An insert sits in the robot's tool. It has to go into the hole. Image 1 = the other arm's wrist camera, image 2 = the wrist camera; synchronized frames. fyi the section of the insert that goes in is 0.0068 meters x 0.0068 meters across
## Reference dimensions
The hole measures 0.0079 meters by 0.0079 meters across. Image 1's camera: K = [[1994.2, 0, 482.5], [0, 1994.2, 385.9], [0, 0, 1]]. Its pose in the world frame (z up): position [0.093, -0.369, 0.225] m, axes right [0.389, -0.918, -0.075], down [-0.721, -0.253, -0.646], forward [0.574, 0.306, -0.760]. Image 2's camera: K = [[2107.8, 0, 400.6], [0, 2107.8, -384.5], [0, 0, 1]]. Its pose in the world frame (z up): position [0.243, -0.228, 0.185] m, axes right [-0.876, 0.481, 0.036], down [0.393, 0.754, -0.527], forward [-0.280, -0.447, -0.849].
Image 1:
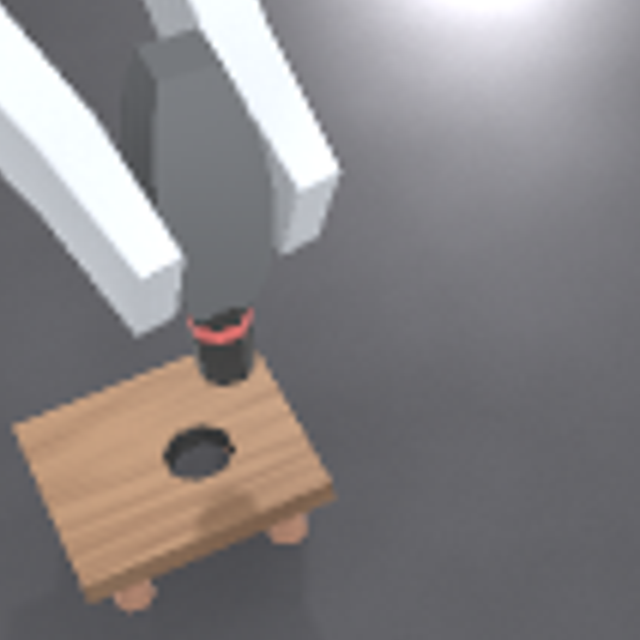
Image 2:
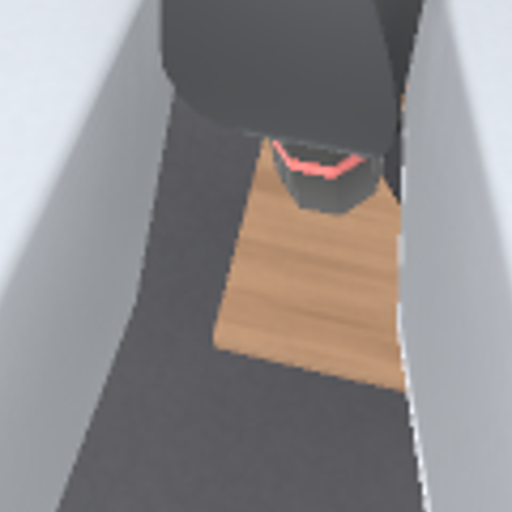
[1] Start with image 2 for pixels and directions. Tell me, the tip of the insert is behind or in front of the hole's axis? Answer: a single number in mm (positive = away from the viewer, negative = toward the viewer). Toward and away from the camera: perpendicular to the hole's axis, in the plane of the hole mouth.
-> -4
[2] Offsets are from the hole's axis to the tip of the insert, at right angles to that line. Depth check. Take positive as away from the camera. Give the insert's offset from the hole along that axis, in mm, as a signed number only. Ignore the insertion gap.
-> -4
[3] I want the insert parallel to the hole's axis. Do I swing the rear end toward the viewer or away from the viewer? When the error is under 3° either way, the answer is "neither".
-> neither
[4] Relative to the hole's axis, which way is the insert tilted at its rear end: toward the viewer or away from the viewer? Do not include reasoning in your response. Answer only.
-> Away
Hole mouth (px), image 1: (198, 452)
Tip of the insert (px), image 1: (226, 365)
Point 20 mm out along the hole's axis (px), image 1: (166, 344)
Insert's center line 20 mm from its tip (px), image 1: (208, 249)
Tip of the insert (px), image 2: (331, 164)
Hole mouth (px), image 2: (439, 157)
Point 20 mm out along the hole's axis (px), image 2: (455, 59)
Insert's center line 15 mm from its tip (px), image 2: (318, 81)
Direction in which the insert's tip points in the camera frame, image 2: [0.03, 0.56, 0.83]
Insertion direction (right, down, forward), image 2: [-0.04, 0.53, 0.85]
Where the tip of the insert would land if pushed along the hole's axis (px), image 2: (330, 197)
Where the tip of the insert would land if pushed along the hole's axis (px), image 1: (237, 406)
